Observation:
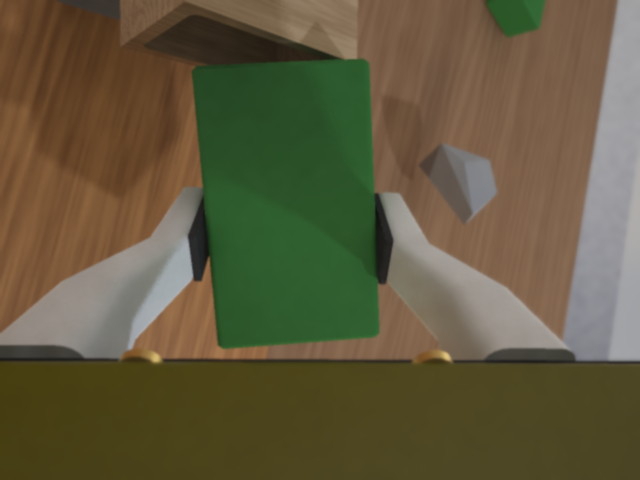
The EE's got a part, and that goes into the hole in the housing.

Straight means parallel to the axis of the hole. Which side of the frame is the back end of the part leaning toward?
Right
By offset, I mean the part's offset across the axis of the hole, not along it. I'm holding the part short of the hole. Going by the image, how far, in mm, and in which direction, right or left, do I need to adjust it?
8.3 mm, left
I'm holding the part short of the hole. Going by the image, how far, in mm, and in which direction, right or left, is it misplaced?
8.3 mm, right
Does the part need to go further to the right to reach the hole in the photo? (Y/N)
N
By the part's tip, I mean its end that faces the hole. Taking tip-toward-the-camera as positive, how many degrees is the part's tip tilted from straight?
4.6 degrees
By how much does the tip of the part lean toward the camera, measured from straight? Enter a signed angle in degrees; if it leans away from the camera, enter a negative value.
4.6°
